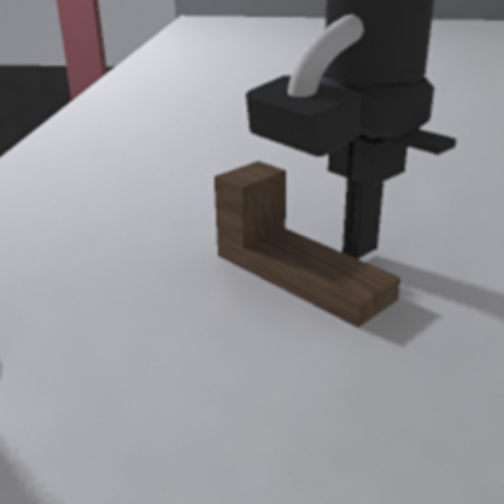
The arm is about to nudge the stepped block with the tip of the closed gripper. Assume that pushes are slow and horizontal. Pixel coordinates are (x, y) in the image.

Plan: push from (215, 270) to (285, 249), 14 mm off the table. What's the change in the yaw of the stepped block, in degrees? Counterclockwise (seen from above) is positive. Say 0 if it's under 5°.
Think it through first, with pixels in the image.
In the image, it goes mostly right.
The center of mass is at (283, 242). Projected to the push's height, it's at (283, 249).
The push's line passes through the center of mass.
Pushing right, through the center of mass, slides it with almost no turn.
Answer: 0
